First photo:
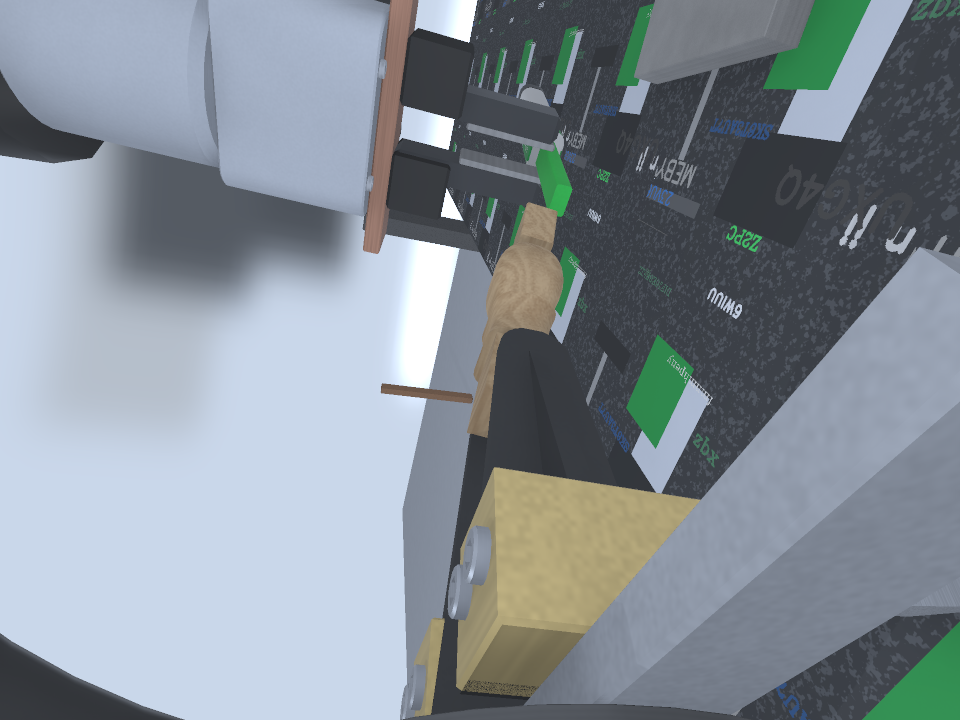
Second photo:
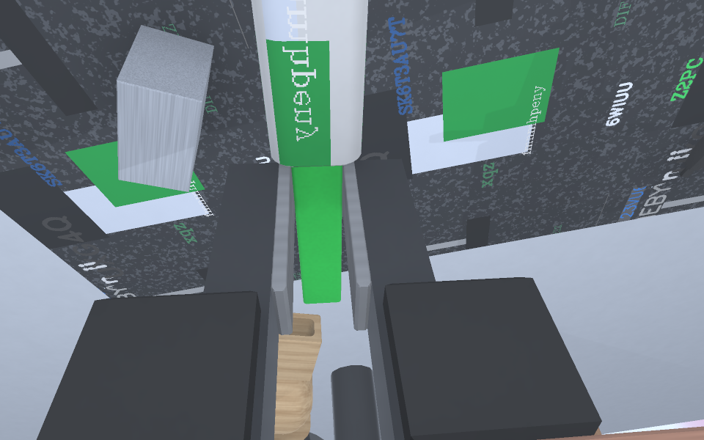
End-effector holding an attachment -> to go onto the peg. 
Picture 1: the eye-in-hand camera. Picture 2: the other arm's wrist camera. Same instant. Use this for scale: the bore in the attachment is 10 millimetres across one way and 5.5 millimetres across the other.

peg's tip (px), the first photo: [559, 200]
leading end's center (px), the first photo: [535, 225]
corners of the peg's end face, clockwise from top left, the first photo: [557, 183], [573, 187], [562, 217], [547, 213]
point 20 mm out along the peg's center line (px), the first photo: [569, 230]
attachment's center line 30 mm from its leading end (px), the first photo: [523, 294]
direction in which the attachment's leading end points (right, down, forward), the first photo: [0.17, -0.75, 0.64]
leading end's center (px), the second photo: [294, 326]
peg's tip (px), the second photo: [322, 295]
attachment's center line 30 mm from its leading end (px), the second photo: [277, 395]
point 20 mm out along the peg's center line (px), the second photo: [323, 338]
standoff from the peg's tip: 4.5 mm
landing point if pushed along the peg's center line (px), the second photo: [292, 315]
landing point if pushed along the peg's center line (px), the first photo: [534, 219]

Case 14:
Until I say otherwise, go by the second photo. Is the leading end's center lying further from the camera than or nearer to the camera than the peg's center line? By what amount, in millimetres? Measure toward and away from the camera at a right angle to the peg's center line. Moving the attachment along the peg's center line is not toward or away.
nearer, 5.1 mm

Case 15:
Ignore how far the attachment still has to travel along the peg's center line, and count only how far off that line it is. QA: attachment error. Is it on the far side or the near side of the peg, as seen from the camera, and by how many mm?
Near side, 5.1 mm

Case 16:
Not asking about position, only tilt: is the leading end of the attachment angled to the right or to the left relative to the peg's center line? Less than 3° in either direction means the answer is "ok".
right

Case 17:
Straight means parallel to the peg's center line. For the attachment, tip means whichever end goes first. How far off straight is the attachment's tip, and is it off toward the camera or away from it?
7°, away from the camera

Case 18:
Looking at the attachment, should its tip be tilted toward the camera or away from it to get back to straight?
toward

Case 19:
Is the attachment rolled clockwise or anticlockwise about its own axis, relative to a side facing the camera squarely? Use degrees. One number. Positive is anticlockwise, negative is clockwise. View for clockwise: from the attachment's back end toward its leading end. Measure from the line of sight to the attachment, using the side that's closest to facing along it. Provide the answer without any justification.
-10

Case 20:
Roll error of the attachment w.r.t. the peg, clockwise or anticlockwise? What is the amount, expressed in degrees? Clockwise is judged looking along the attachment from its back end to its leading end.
0°

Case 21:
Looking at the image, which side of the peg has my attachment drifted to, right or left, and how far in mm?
Left, 7.4 mm

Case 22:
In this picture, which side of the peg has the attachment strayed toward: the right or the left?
It has strayed toward the left.

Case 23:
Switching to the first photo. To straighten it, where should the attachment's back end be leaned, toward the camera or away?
It should be leaned toward the camera.

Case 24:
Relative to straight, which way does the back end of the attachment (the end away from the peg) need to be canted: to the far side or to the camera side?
Camera side

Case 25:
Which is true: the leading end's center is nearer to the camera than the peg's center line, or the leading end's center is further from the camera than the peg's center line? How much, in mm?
further, 3.1 mm

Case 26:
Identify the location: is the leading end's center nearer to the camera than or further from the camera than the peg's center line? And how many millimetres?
further, 3.1 mm
